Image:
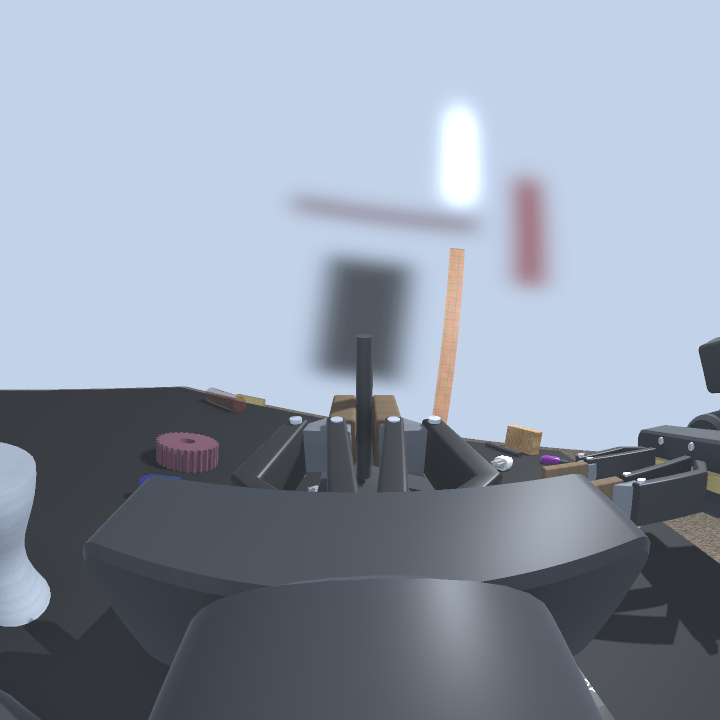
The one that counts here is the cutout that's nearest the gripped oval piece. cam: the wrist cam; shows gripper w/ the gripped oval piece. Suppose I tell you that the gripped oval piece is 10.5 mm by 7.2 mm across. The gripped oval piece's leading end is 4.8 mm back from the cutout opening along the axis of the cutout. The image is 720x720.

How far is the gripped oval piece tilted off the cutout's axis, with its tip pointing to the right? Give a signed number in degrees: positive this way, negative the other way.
13.5

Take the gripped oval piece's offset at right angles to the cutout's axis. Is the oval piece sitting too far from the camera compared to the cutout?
No

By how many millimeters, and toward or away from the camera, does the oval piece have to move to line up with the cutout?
2.6 mm away from the camera.

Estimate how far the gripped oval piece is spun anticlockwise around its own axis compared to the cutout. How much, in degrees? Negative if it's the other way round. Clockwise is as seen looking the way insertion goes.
0.0

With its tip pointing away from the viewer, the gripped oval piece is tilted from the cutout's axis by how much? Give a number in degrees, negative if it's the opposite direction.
15.0

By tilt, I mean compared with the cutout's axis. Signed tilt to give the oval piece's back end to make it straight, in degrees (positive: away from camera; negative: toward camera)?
+15.0°

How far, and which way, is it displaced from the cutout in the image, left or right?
2.4 mm right

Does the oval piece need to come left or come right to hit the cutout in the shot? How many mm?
Left, 2.4 mm
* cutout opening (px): (357, 479)
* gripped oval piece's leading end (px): (364, 473)
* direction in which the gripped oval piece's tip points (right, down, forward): [0.00, 0.98, 0.21]
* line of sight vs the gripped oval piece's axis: 57.9°
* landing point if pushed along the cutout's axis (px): (361, 482)
